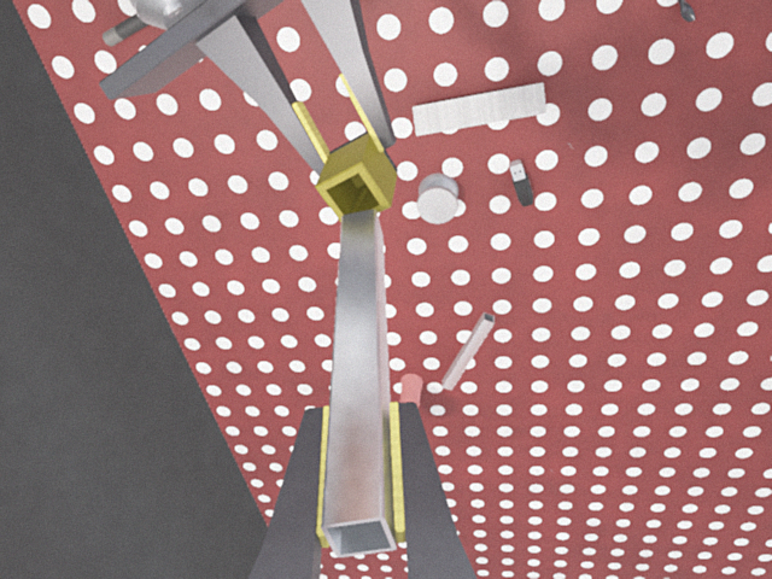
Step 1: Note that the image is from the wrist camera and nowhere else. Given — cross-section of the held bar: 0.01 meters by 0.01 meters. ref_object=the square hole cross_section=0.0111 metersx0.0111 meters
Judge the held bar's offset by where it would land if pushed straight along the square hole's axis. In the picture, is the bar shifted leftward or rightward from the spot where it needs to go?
It's shifted rightward.

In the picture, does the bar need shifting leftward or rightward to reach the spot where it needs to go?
It needs shifting leftward.

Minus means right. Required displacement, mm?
4.9 mm

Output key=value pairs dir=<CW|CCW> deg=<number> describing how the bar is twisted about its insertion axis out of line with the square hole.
dir=CW deg=19

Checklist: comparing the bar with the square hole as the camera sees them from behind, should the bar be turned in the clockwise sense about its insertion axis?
No

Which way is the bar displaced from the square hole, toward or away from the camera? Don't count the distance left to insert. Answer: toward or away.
away

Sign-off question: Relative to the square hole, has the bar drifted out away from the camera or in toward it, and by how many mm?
Out away from the camera, 6.4 mm

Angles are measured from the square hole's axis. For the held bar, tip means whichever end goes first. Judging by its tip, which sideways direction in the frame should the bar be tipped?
Right

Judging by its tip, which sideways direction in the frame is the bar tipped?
Left

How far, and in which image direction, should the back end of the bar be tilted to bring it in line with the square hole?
7° to the left

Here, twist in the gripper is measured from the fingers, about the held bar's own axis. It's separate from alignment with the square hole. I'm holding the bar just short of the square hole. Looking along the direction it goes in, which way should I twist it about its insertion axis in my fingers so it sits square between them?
Clockwise
